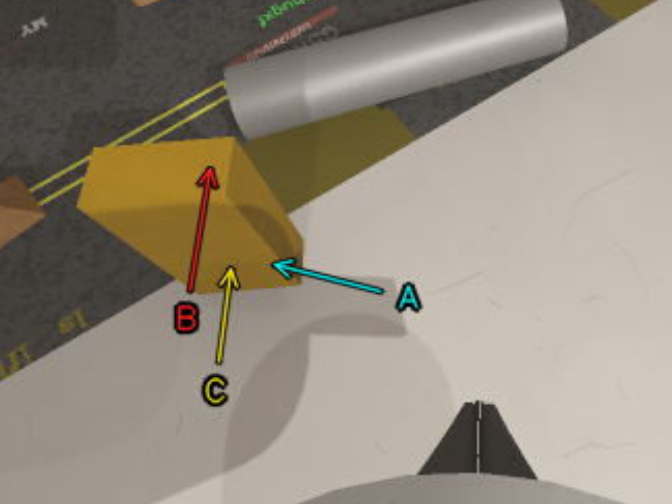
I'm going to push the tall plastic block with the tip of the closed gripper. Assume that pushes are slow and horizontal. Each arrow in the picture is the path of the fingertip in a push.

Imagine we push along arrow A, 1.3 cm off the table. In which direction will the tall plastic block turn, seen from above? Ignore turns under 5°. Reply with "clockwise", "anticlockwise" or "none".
none
